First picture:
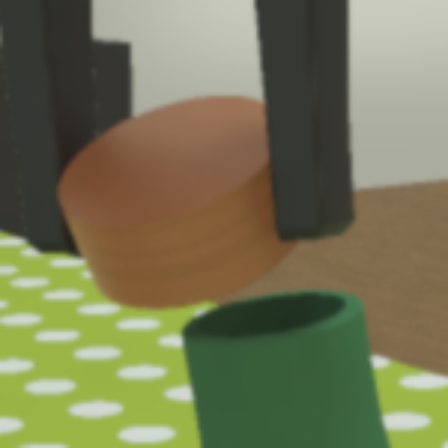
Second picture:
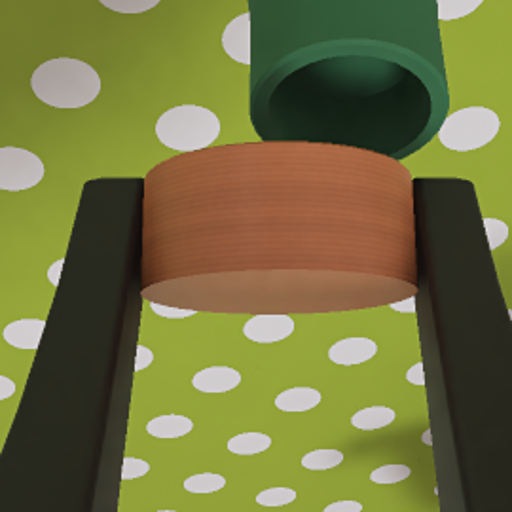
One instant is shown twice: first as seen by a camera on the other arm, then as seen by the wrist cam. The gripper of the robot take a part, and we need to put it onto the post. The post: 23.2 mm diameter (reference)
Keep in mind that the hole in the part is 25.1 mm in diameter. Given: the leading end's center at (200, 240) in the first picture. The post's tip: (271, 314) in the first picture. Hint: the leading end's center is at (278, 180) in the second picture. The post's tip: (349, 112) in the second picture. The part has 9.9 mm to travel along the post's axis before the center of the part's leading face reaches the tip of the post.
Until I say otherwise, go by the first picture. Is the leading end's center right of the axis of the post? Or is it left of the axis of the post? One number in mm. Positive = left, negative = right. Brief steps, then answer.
Leading end at (200, 240), post at (271, 314)
Gap along the axis ≈ 9.9 mm
Pushed straight on, it lands at (213, 316)
Its miss has a component of 57.2 px left
Scale that way ≈ 7.95 px/mm
Offset = 57.2 / 7.95 = 7.2 mm
Final answer: 7.2
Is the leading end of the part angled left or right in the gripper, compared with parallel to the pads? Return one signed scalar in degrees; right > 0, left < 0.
-1
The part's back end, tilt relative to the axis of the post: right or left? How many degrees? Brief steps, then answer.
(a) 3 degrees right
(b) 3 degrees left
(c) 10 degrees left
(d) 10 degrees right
Leading end at (200, 240)
10 mm back along its center line: (175, 174)
If it were straight, that would be at (187, 162)
The difference has a component of 13.3 px left
At about 8.06 px/mm, that's 13.3 / 8.06 = 1.7 mm
Its back end leans asin(1.7 / 10) = 10° that way, so its leading end points right
Final answer: c
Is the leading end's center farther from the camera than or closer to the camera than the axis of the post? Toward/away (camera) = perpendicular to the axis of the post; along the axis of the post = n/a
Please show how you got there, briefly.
The first picture: leading end at (200, 240), post at (271, 314)
The second picture: leading end at (278, 180), post at (349, 112)
Let g be the gap along the axis, d the offset away from the first picture's camera, and s the offset to the right in the first picture
s ≈ -7.2 mm
In the first picture it looks 10.5 mm out along the axis: 0.97 g + 0.24 d = 10.5
In the second picture it looks 6.9 mm out along the axis: 0.76 g - 0.6 d - 0.26 s = 6.9
Solving: g = 9.8 mm, d = 4.1 mm
Final answer: Farther
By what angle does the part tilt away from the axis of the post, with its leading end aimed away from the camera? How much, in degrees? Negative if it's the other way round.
20
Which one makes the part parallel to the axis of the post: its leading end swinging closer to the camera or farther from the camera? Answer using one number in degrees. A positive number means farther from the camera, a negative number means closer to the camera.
-20
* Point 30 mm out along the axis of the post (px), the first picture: (233, 76)
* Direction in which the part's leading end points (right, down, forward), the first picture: [0.21, 0.86, 0.47]
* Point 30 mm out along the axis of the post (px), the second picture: (363, 347)
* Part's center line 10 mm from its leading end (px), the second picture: (279, 271)
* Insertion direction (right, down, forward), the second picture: [0.00, -0.76, 0.65]
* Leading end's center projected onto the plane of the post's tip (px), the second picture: (278, 112)
